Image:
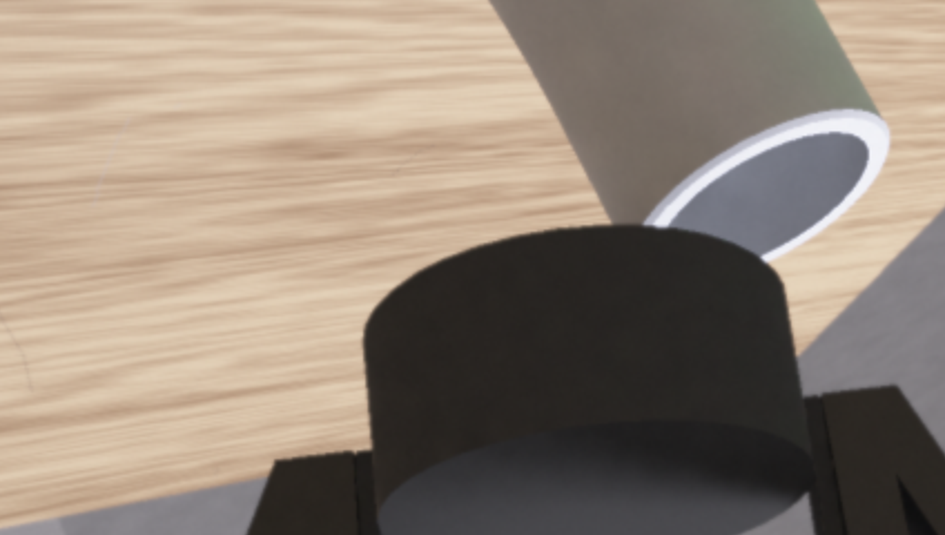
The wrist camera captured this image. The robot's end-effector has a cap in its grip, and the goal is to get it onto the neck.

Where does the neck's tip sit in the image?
[764, 206]
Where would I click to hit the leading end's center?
[576, 323]
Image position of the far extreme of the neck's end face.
[782, 256]
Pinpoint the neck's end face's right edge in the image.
[891, 137]
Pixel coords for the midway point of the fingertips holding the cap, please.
[590, 436]
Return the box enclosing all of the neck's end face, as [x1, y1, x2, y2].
[635, 114, 892, 288]
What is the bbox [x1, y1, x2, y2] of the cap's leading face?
[362, 221, 785, 405]
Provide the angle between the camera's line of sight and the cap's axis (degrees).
65.5 degrees
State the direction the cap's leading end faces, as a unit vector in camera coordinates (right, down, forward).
[-0.13, -0.95, 0.30]
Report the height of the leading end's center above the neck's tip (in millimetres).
6.6 mm
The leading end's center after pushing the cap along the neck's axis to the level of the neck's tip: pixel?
[532, 234]
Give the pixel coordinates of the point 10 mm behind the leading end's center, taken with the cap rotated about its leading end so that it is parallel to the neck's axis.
[647, 464]
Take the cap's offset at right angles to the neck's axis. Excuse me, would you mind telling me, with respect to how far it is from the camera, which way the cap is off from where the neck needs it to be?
Too near the camera
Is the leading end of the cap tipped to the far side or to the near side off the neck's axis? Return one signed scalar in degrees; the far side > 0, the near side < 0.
4.6
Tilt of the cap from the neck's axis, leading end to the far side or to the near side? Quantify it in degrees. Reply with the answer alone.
Far side, 4.6 degrees
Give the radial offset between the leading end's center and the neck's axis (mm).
19.3 mm
